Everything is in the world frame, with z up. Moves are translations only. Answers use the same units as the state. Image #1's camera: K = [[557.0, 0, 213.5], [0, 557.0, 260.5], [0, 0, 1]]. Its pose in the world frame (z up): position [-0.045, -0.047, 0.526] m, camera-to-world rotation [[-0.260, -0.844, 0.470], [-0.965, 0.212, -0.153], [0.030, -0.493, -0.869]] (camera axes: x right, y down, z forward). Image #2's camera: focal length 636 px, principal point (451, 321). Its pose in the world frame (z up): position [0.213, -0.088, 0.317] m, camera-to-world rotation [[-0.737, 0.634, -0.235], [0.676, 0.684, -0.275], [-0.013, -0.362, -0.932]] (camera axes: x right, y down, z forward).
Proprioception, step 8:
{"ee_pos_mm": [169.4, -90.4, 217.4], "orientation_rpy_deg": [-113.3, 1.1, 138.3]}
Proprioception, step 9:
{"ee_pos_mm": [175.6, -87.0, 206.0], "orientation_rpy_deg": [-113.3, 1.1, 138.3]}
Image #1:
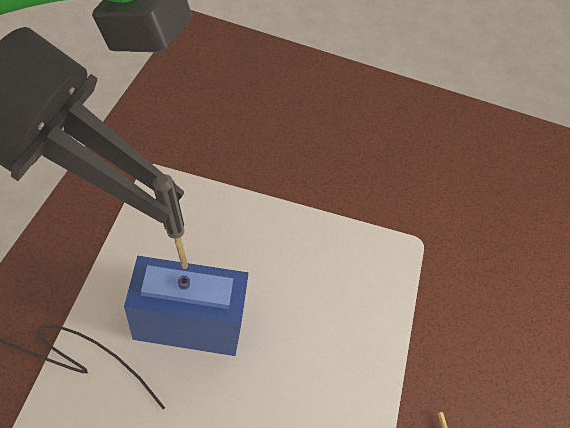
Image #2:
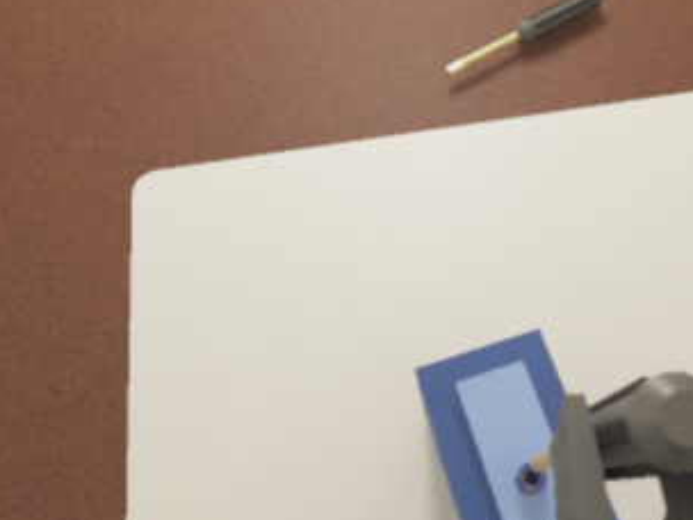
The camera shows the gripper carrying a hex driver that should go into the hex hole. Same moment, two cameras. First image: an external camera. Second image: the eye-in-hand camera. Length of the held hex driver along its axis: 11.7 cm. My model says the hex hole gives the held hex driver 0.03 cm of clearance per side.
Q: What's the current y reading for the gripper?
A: -87.0 mm
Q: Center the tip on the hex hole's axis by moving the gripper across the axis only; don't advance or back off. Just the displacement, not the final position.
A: [0.0, 1.2, 0.0]
